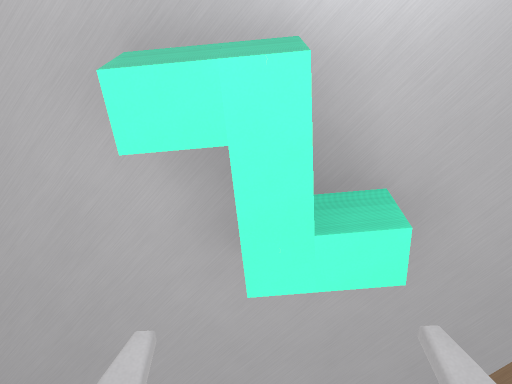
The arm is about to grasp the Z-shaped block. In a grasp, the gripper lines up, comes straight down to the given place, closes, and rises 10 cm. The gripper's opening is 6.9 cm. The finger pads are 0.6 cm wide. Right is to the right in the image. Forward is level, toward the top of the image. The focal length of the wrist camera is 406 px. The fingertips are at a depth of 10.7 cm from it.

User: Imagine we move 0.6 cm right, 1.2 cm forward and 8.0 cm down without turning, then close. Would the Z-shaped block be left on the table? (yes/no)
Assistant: no

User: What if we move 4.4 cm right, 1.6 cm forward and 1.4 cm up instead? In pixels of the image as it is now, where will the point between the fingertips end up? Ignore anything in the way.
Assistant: [499, 327]
